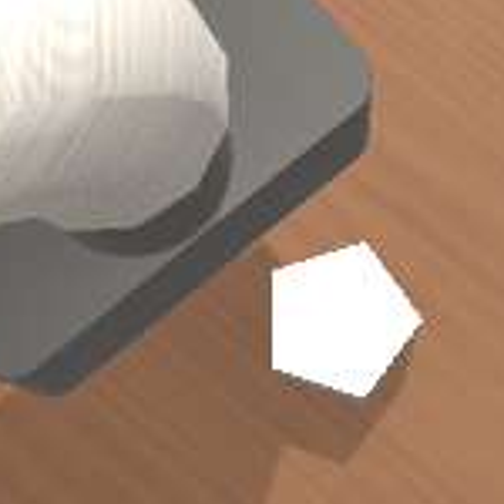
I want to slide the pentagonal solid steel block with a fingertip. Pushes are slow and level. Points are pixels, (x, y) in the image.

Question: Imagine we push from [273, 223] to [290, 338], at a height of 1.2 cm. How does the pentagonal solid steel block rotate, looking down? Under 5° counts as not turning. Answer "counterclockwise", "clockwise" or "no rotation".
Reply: counterclockwise
